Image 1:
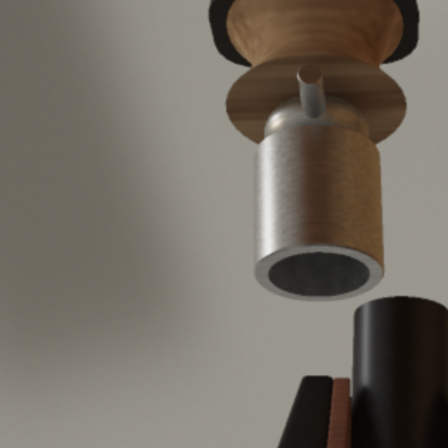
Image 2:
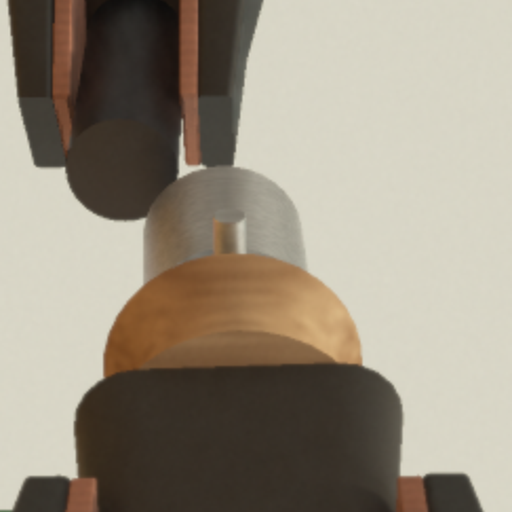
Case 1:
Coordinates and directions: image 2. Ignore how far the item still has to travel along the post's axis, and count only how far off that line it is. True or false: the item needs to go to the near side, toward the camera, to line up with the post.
True

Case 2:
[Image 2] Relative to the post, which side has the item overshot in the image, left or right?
Right

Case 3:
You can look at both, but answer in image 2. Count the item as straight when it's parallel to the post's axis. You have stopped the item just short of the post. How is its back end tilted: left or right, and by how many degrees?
Right, 3°
